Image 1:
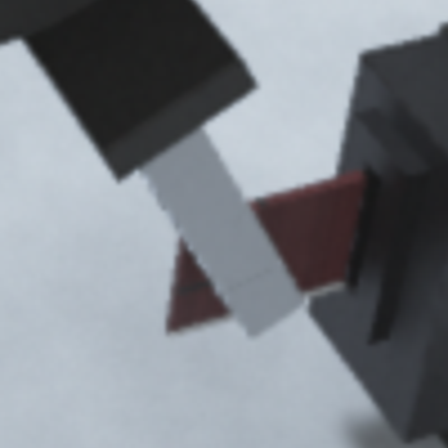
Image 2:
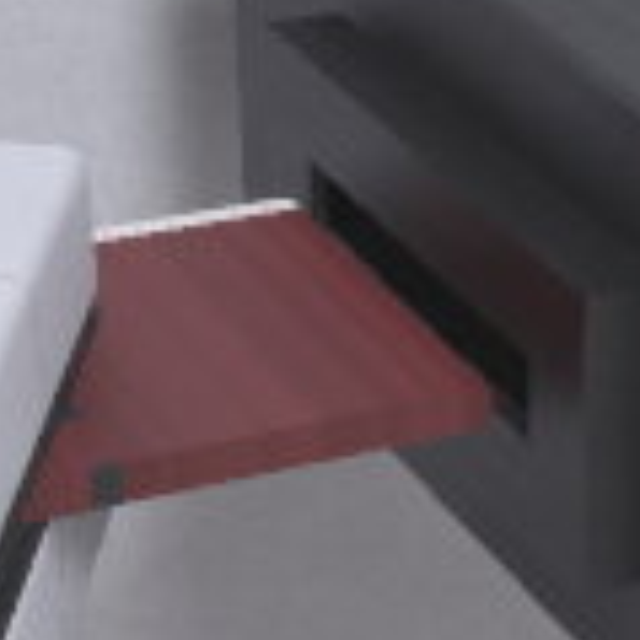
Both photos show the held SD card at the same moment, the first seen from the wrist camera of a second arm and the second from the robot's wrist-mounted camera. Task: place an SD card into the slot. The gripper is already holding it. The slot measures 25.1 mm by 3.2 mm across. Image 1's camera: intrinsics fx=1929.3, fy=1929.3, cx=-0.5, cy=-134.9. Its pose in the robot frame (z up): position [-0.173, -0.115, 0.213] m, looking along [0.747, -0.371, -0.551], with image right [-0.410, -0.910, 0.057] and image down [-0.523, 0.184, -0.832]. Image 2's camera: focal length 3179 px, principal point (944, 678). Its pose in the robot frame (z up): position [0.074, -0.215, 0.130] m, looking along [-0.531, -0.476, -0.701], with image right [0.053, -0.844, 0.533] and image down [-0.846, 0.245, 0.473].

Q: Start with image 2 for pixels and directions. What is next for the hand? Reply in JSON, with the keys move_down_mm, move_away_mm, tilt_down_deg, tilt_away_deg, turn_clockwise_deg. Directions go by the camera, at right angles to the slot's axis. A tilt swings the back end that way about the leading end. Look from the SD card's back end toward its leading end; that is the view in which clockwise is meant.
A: {"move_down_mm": -0.3, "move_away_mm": 0.8, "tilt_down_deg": 0, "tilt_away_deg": 0, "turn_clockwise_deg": 0}
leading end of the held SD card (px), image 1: (351, 229)
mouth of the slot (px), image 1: (360, 231)
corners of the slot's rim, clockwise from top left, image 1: (367, 166), (378, 179), (353, 293), (343, 280)
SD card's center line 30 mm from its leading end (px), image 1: (186, 276)
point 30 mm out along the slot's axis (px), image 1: (196, 278)
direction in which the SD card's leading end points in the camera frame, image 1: [0.92, -0.17, 0.36]
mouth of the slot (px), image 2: (413, 294)
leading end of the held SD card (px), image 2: (387, 305)
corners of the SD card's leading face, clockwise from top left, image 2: (292, 196), (493, 386), (493, 426), (293, 234)
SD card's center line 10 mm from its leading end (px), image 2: (193, 342)
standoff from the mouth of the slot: 2 mm
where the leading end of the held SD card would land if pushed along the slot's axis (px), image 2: (421, 299)
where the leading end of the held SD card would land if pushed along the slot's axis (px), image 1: (360, 227)
